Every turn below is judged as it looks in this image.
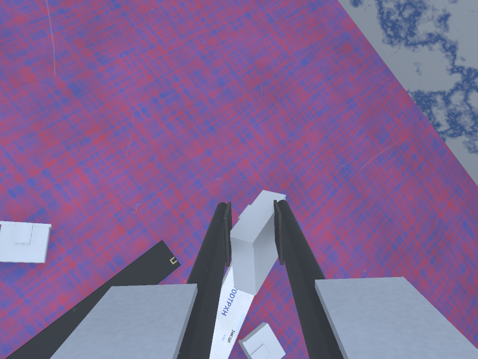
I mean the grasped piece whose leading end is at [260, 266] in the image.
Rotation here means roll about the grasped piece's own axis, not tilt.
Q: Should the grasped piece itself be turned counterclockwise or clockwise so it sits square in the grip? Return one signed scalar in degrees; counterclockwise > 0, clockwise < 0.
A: +26
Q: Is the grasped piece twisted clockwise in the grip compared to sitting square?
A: Yes
